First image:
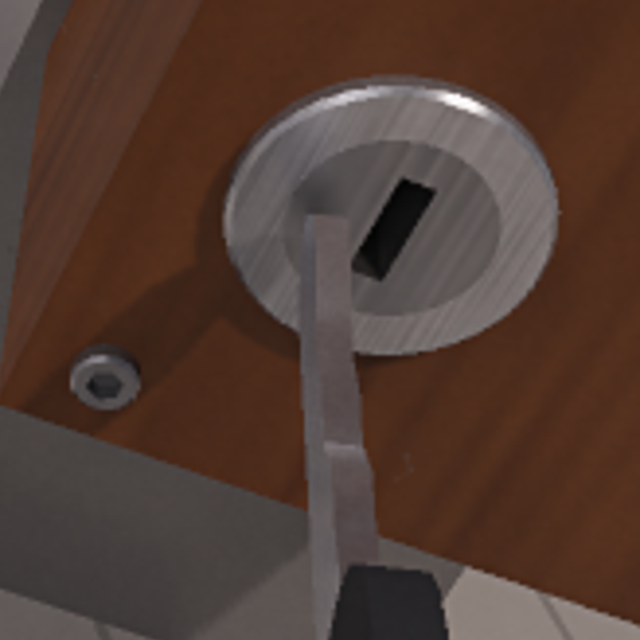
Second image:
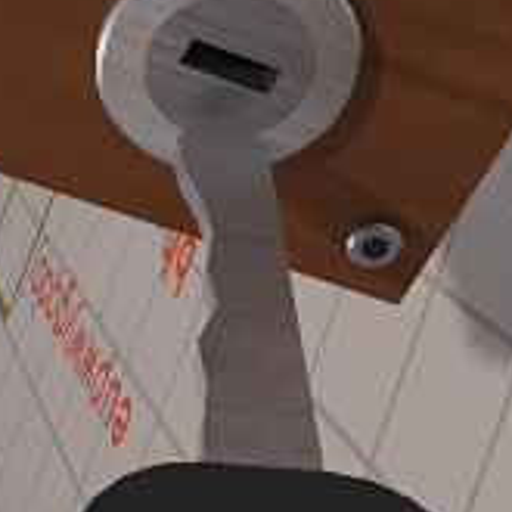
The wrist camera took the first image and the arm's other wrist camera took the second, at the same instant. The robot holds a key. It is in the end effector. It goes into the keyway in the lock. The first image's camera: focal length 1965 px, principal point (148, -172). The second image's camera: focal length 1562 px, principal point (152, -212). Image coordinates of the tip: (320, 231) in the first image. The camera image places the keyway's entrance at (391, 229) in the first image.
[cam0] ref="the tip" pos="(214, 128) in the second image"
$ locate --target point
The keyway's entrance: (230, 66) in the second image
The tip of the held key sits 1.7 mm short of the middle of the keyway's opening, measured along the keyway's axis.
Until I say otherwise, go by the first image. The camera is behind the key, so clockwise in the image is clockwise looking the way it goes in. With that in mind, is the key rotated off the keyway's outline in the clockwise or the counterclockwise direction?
It's rotated off in the counterclockwise direction.

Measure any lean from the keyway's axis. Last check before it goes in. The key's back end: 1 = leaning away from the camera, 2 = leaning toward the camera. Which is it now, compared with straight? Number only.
2

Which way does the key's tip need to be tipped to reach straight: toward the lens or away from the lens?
Toward the lens, by 2°.

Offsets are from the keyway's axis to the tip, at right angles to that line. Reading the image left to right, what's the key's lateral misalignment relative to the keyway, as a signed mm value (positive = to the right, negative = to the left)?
-4.2 mm

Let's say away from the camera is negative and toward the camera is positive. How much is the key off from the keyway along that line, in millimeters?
+1.6 mm

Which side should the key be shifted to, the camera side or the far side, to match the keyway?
The far side, 1.6 mm.
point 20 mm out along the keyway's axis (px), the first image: (421, 475)
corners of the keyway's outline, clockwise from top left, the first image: (401, 176), (437, 190), (382, 281), (346, 268)
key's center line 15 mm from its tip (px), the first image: (333, 403)
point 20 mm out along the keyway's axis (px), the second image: (268, 246)
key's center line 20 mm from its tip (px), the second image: (239, 320)
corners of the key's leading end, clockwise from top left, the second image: (202, 116), (230, 119), (226, 140), (198, 138)
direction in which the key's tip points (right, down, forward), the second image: [-0.04, -0.40, 0.91]
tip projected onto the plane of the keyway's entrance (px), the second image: (212, 115)
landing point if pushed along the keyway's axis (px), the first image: (319, 213)

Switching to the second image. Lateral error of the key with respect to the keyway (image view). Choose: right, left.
Left

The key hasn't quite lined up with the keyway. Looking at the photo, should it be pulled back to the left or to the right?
It should be pulled back to the right.
